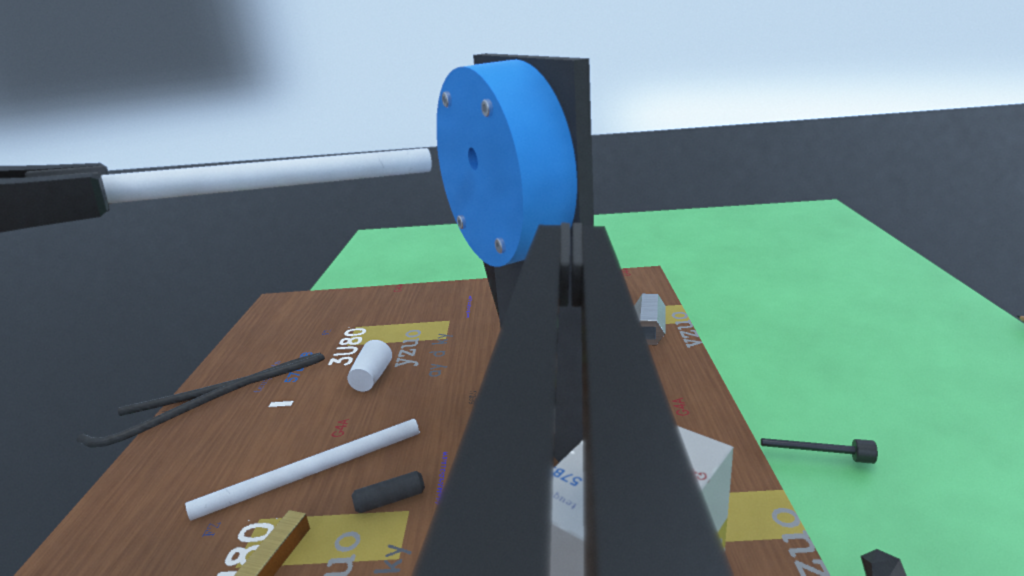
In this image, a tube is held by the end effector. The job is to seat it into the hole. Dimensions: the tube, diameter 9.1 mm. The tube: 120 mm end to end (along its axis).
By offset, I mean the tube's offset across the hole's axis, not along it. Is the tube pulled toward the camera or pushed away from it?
pulled
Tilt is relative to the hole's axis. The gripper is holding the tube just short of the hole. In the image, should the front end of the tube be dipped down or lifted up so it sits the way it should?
up
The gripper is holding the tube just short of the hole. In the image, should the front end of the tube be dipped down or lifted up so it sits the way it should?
up
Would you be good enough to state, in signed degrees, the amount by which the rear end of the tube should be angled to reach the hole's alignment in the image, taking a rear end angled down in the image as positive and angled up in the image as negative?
+5°
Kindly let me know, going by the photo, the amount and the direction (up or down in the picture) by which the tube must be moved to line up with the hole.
Down, 2.9 mm
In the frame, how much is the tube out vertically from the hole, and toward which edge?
2.9 mm, toward the top edge
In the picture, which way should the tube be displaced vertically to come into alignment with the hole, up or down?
Down
